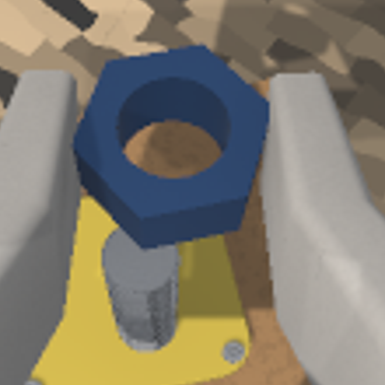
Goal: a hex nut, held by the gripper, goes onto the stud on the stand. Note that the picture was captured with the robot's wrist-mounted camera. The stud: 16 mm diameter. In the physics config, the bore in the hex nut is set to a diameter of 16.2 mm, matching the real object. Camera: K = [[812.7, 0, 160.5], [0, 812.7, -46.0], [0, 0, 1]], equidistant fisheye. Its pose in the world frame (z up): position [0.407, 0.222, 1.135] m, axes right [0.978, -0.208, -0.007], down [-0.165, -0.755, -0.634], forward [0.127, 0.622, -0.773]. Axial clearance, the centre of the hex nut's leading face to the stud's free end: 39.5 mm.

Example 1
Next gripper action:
Shift the hex nut 6.3 mm left and 1.6 mm to the near side. Then guide it straight on.
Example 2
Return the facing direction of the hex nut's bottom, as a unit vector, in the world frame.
[-0.01, -0.01, -1.00]
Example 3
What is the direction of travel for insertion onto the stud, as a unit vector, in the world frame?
[0.00, 0.00, -1.00]
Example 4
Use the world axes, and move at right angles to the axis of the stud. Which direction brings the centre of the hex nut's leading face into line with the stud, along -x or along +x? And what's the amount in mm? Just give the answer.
6.5 mm -x
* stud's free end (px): (139, 256)
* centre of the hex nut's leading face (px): (172, 166)
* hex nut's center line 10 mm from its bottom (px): (173, 137)
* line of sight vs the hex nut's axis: 25°
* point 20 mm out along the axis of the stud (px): (136, 221)
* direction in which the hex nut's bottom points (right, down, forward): [0.00, 0.64, 0.77]
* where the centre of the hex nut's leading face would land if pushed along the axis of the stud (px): (171, 247)
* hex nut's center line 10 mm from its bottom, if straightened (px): (172, 138)
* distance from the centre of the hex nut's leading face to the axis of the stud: 6.5 mm
